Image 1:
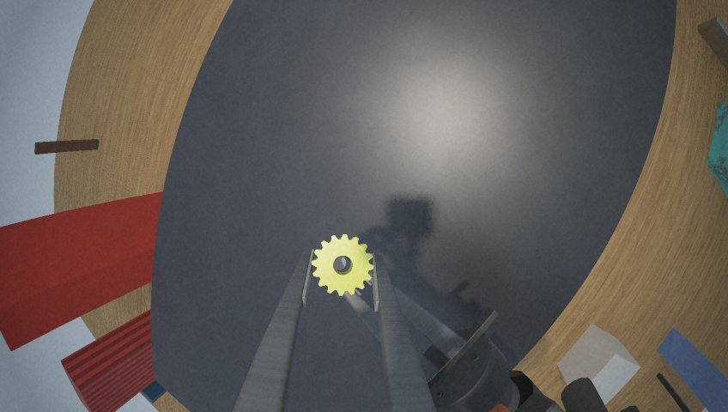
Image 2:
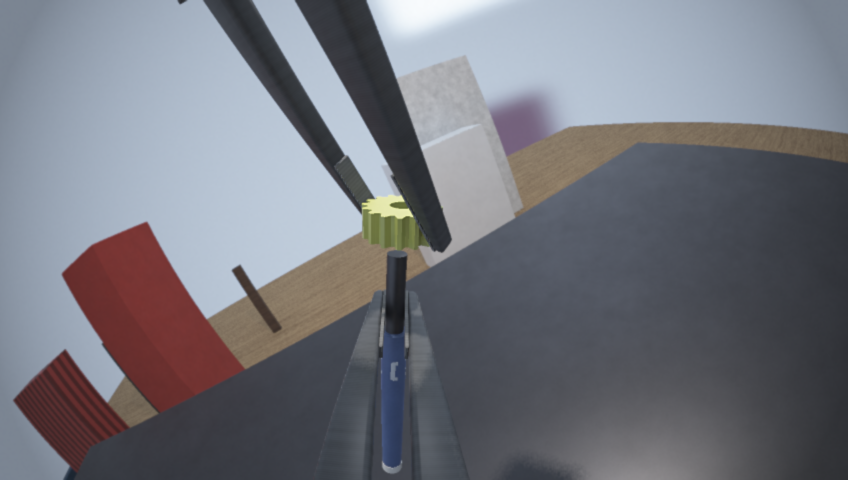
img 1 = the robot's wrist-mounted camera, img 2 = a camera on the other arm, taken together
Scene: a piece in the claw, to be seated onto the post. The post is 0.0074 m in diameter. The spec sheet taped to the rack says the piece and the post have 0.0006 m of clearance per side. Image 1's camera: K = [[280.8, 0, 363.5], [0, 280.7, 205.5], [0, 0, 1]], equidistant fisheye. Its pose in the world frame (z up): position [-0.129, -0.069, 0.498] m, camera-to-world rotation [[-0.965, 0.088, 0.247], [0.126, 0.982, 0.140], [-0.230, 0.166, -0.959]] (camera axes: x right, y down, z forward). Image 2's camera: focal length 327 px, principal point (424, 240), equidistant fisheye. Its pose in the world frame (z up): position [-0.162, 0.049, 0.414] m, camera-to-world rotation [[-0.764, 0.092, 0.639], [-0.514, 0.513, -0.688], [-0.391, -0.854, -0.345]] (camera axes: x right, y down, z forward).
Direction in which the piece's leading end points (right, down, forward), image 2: [-0.05, 0.92, 0.38]
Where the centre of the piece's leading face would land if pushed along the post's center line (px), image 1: (342, 263)
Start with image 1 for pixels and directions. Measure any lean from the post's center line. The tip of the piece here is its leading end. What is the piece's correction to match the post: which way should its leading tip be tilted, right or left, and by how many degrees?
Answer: Right, 2 degrees
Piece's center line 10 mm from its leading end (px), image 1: (342, 265)
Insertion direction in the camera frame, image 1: [-0.08, 0.19, 0.98]
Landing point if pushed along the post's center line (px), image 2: (400, 255)
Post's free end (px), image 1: (338, 262)
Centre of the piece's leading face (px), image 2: (401, 234)
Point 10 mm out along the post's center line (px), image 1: (338, 263)
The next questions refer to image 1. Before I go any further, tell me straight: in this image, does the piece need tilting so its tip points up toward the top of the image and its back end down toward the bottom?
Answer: No
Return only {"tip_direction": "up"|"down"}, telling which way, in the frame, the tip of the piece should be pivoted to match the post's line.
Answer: {"tip_direction": "down"}
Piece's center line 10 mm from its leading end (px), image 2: (402, 206)
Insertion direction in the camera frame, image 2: [-0.07, 0.95, 0.30]
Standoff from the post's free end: 7.8 mm
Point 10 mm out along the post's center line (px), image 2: (398, 226)
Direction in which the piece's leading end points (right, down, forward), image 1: [-0.12, 0.11, 0.99]
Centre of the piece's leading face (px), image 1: (341, 263)
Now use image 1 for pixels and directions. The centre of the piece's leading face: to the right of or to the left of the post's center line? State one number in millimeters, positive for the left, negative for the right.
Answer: -1.8
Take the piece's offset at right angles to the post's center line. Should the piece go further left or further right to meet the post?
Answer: left
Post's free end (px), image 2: (397, 253)
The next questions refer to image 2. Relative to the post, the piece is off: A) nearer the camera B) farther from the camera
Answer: A
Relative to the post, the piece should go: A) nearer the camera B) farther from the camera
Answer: B
